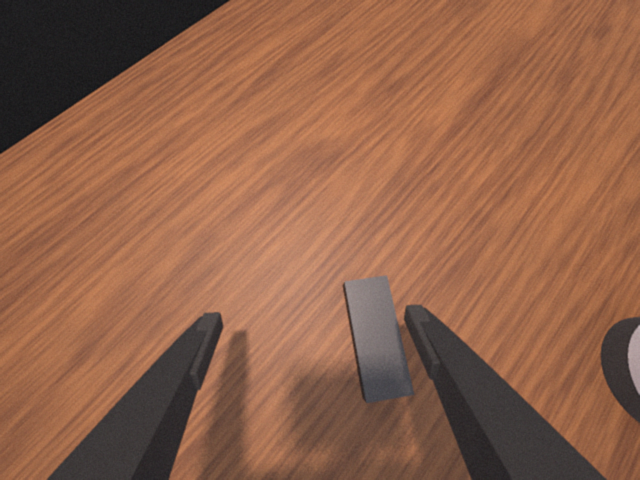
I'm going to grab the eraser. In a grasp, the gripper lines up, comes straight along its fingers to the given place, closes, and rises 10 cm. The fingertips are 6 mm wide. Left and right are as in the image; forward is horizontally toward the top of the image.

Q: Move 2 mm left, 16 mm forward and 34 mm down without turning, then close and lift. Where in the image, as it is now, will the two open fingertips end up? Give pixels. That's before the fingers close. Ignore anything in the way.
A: [239, 293] and [379, 288]

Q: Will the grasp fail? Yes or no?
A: Yes

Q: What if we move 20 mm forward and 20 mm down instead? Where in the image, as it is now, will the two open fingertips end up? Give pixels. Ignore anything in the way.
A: [238, 281] and [389, 276]

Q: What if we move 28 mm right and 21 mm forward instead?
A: [288, 272] and [459, 266]
